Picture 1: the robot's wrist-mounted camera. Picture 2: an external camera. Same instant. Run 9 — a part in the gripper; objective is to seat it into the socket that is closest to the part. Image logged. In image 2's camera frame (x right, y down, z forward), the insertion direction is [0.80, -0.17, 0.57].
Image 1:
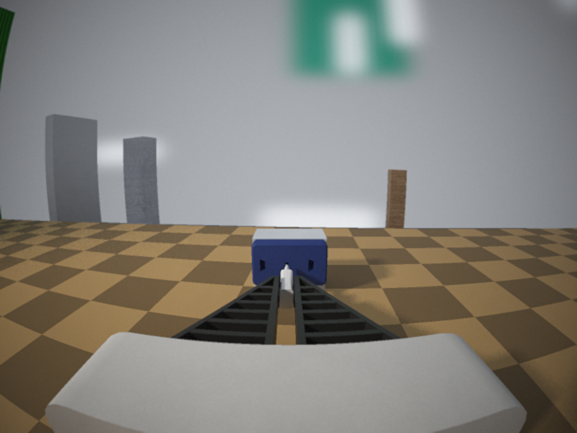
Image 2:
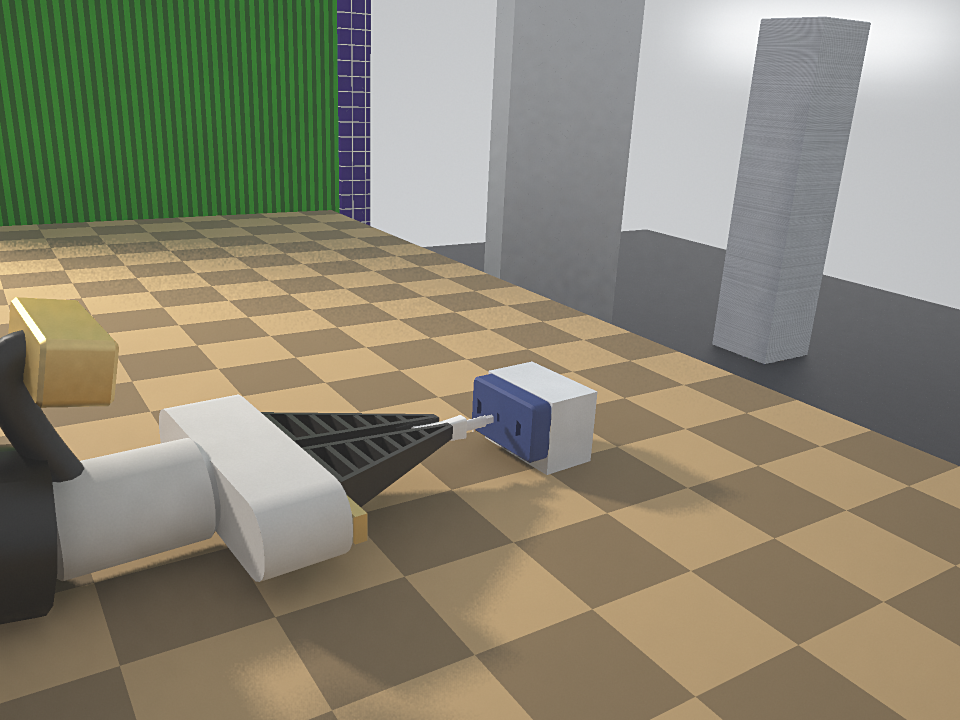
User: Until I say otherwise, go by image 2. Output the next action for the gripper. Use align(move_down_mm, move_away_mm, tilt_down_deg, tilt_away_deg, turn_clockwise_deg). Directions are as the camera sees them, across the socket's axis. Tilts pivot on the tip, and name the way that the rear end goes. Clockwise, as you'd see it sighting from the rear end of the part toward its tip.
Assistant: align(0.1, 0.2, 0, 0, 0)
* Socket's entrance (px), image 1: [286, 265]
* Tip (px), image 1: [286, 267]
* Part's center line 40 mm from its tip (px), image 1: [286, 293]
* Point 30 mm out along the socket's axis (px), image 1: [286, 283]
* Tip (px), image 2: [492, 419]
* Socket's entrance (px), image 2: [498, 417]
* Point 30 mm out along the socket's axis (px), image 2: [450, 430]
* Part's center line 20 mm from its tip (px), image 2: [460, 427]
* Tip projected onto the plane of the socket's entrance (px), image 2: [498, 417]
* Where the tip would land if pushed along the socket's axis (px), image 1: [287, 265]
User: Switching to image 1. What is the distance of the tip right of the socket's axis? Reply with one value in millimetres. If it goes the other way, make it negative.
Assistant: +0.1
